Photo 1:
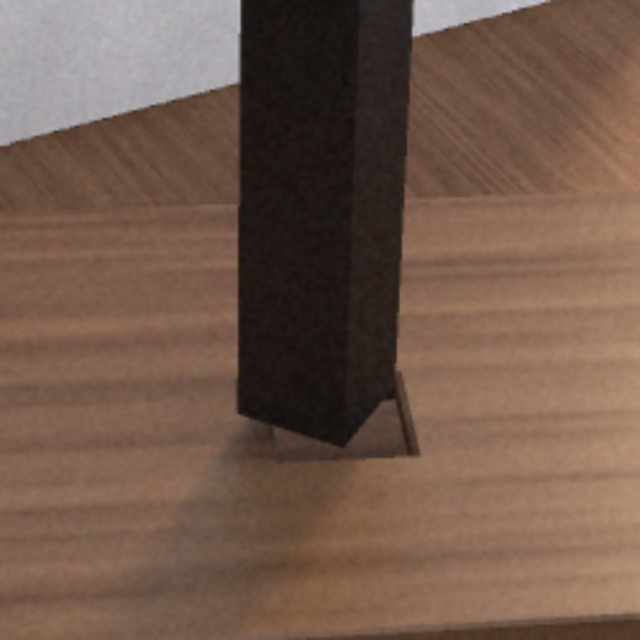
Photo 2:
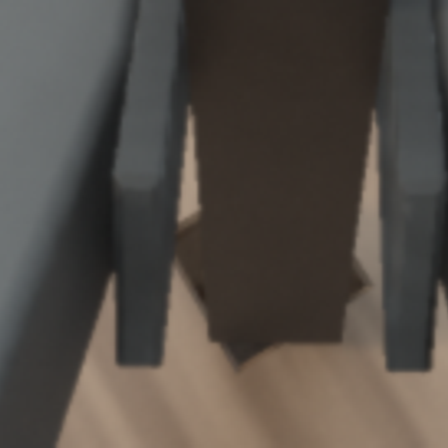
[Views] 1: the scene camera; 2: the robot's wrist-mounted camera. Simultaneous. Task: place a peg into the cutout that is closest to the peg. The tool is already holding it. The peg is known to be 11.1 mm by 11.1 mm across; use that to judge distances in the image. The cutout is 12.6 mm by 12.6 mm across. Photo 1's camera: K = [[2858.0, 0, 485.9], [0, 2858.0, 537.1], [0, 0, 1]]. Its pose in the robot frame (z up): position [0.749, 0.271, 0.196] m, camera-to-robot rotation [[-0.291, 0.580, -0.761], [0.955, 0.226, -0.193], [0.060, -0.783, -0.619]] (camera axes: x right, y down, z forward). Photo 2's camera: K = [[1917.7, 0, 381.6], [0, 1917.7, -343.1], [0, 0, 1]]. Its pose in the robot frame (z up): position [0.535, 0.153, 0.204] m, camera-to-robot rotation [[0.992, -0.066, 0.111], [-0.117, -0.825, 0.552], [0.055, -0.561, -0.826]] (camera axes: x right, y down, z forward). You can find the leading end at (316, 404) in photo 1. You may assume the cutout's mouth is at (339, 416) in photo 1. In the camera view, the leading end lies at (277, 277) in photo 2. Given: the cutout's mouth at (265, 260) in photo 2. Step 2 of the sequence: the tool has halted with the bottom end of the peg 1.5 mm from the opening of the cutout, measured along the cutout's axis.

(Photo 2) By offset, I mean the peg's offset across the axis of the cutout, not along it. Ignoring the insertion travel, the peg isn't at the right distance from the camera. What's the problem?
It's too close to the camera.
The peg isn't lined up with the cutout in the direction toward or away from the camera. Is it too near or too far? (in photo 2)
Too near
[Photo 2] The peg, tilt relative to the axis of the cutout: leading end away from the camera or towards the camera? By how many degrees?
0°
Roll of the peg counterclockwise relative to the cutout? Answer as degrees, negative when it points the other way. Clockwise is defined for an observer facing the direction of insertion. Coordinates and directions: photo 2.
-33
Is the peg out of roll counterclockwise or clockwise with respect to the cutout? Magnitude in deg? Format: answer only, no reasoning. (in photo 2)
33° clockwise
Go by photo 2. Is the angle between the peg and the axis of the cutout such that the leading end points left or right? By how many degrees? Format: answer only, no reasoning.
0°
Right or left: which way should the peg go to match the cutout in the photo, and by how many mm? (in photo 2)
Left, 1.1 mm
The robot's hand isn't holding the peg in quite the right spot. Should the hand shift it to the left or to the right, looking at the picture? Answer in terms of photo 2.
It should shift it to the left.
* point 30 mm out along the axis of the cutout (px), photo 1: (348, 141)
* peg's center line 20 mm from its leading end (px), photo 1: (321, 224)
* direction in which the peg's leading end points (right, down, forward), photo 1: [-0.06, 0.78, 0.62]
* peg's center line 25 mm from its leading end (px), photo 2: (280, 179)
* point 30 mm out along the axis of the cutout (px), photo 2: (267, 138)
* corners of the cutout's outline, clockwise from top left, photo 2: (165, 237), (290, 162), (365, 284), (239, 364)
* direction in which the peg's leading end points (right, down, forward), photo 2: [-0.06, 0.56, 0.83]
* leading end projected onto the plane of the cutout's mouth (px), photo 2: (277, 282)
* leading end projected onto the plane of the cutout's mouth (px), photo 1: (316, 416)
